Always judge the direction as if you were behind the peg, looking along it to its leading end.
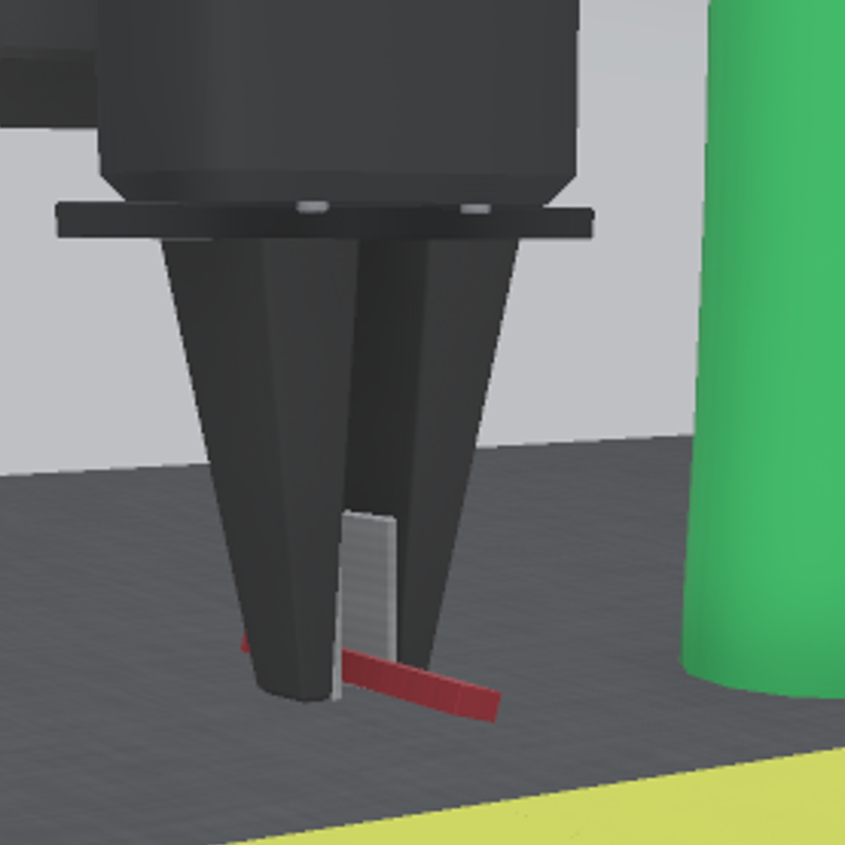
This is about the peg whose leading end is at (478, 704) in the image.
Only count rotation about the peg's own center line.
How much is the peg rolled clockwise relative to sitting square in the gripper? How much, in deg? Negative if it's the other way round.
-14
